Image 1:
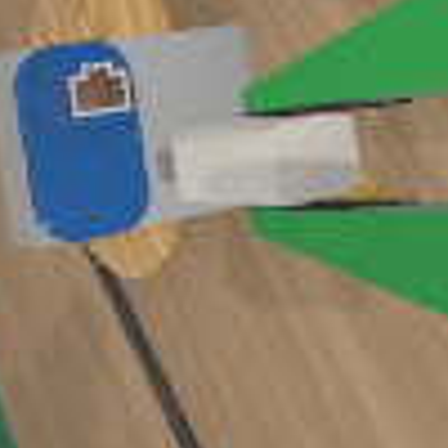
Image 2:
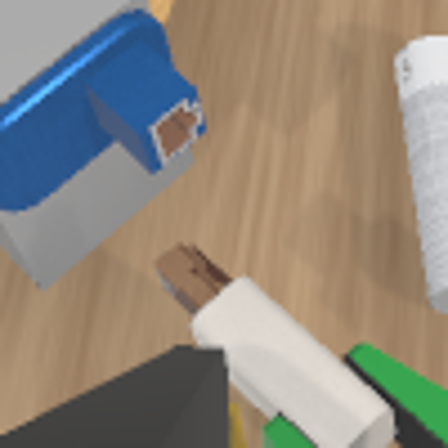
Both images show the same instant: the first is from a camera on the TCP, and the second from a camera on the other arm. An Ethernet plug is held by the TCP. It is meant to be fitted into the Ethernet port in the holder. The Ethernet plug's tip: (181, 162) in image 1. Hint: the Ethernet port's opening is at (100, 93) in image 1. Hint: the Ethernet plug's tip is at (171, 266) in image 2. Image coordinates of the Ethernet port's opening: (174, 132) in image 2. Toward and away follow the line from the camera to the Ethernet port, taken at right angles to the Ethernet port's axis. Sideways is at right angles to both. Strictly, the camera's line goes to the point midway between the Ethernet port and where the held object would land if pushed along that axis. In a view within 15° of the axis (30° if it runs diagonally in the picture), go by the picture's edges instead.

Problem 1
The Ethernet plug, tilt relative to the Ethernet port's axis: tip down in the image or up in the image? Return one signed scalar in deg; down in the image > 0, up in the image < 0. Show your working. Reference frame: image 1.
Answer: Tip at (181, 162)
50 mm back along its center line: (307, 158)
If it were straight, that would be at (316, 155)
The difference has a component of 1.5 px down in the image
At about 5.87 px/mm, that's 1.5 / 5.87 = 0.3 mm
Its back end leans asin(0.3 / 50) = 0° that way
Answer: 0
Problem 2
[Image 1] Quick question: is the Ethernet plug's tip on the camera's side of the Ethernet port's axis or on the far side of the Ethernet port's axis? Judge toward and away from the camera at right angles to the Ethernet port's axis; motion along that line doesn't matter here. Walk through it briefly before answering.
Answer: Image 1: tip at (181, 162), Ethernet port at (100, 93)
Image 2: tip at (171, 266), Ethernet port at (174, 132)
Let g be the gap along the axis, d the offset away from image 1's camera, and s the offset downward in image 1
s ≈ 17.4 mm
In image 1 it looks 13.7 mm out along the axis: 0.4 g + 0.91 d - 0.09 s = 13.7
In image 2 it looks 16.7 mm out along the axis: 0.87 g + 0.47 d - 0.16 s = 16.7
Solving: g = 17.5 mm, d = 9.1 mm
Answer: Far side
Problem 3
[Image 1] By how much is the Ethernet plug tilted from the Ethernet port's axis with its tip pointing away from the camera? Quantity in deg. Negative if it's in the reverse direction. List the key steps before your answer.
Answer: Tip at (181, 162)
50 mm back along its center line: (307, 158)
If it were straight, that would be at (316, 155)
The difference has a component of 8.6 px towards the camera
At about 4.77 px/mm, that's 8.6 / 4.77 = 1.8 mm
Its back end leans asin(1.8 / 50) = 2° that way, so its tip points away from the camera
Answer: 2
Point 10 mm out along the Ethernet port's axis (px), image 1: (118, 89)
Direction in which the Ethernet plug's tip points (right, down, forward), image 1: [-0.33, 0.04, 0.94]
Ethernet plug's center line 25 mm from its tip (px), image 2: (259, 349)
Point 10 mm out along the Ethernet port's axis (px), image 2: (207, 162)
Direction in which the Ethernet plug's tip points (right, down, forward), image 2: [-0.72, -0.56, 0.41]
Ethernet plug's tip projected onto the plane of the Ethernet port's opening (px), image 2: (114, 210)
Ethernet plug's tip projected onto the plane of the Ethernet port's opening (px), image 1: (146, 164)
